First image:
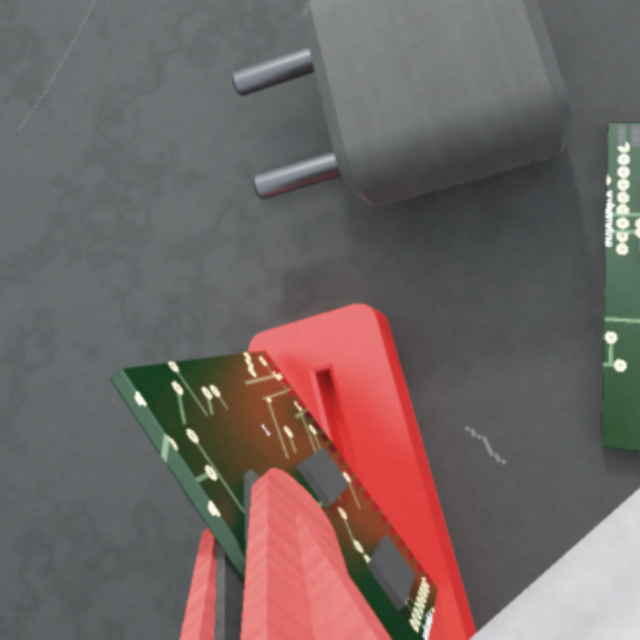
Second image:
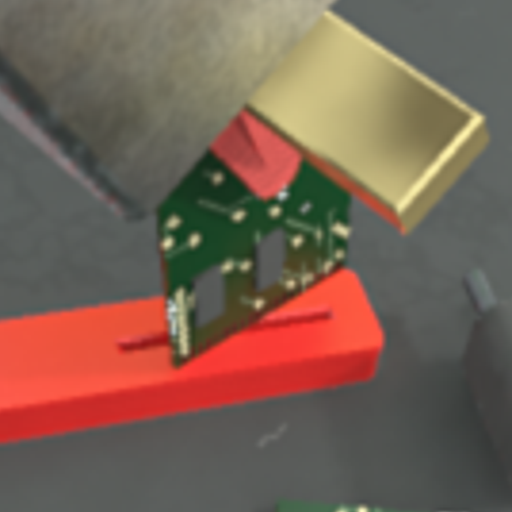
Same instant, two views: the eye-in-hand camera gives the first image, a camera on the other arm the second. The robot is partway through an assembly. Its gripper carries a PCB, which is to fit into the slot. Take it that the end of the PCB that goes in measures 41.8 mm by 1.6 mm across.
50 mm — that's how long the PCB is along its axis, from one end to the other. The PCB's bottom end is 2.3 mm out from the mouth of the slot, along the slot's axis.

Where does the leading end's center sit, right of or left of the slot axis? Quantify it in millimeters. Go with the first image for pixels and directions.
left, 1.3 mm
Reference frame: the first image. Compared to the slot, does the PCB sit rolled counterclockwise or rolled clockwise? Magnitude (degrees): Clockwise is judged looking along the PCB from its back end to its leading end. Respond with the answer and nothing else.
counterclockwise, 22°
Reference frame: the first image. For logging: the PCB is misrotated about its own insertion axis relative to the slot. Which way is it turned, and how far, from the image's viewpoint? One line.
counterclockwise 22 degrees
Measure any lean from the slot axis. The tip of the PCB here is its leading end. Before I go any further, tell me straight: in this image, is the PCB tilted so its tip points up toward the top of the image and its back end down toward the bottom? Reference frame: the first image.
Yes
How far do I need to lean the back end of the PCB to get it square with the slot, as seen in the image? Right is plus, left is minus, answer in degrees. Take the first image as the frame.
-3°
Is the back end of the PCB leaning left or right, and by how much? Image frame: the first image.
Right, 3°
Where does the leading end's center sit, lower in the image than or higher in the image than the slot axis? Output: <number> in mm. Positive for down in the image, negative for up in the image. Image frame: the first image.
-6.4
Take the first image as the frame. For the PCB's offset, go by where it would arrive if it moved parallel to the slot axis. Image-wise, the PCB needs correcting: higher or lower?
Lower
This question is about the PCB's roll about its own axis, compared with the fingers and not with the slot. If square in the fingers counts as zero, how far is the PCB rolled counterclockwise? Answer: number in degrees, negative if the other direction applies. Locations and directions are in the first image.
-5
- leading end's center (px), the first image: (344, 467)
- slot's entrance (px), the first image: (357, 511)
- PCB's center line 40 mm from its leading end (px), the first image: (271, 537)
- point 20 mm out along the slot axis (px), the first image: (320, 532)
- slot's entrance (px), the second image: (227, 329)
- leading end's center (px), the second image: (260, 317)
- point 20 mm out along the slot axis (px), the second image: (233, 252)
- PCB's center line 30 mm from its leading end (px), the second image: (259, 203)
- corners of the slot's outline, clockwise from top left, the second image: (118, 341), (328, 307), (332, 317), (121, 350)
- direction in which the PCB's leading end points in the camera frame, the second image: [0.02, 0.53, 0.85]
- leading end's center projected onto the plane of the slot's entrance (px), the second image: (259, 325)
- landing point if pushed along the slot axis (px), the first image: (348, 465)
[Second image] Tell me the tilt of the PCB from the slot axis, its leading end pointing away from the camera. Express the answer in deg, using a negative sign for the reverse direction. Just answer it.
4
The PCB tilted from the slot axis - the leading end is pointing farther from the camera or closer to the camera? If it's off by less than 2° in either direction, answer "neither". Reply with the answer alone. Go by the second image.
farther
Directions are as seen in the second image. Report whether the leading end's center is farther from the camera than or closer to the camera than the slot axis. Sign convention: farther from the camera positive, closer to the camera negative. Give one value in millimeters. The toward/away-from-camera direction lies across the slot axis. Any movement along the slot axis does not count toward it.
1.9
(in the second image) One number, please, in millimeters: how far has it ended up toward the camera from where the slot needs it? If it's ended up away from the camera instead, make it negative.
-1.9 mm
